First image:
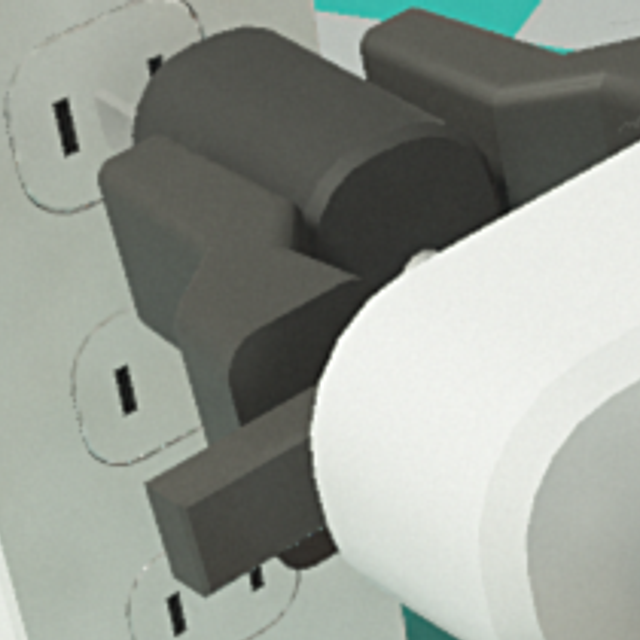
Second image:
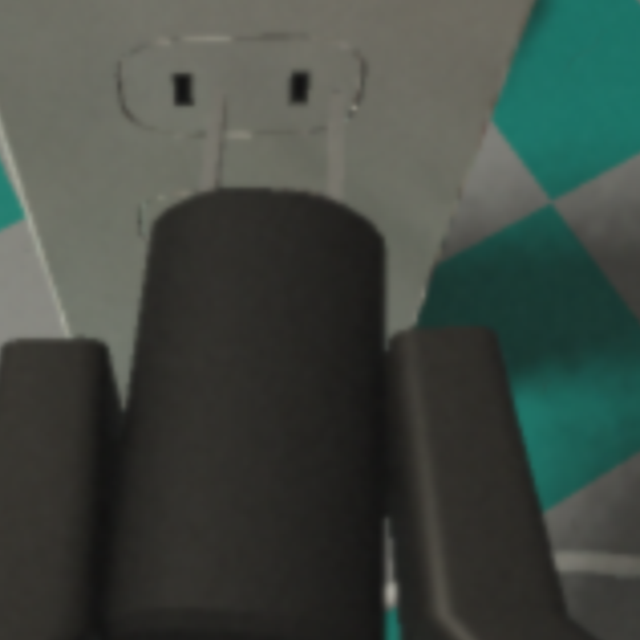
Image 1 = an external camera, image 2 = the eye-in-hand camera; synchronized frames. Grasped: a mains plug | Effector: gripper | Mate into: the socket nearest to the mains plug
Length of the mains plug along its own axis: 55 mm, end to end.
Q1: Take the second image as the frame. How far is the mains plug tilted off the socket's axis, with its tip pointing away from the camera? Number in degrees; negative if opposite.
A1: 7
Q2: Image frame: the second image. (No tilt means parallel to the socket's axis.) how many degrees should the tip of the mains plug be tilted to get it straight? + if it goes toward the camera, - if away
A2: +7°
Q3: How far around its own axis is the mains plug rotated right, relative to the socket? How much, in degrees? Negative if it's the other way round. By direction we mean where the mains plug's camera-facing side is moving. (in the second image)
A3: -1
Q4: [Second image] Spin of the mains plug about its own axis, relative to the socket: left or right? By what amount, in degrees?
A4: Left, 1°
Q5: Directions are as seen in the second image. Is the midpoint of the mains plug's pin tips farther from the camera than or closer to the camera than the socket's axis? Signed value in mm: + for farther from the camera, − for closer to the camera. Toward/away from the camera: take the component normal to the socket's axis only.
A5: -0.5
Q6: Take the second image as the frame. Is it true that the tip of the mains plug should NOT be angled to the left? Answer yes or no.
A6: no
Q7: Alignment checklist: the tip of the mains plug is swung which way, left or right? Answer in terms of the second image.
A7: right
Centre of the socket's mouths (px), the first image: [113, 105]
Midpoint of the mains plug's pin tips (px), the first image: [153, 95]
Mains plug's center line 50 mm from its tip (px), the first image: [385, 235]
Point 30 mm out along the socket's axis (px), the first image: [273, 207]
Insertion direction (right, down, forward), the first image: [-0.68, -0.51, 0.53]
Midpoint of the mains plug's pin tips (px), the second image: [278, 104]
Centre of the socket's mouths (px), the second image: [241, 89]
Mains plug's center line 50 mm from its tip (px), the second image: [243, 604]
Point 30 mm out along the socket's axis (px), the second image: [247, 362]
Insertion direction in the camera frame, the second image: [-0.02, -0.83, 0.55]
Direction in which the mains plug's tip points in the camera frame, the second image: [0.07, -0.76, 0.65]
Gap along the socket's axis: 2.4 mm
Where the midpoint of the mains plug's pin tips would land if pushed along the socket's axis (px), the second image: [277, 85]
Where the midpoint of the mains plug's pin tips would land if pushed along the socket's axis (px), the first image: [141, 87]
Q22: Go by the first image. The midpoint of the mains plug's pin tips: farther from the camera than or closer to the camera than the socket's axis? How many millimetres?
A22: Farther, 2.1 mm
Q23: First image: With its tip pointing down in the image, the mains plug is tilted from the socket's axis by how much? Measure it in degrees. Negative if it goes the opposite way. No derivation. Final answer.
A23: 0
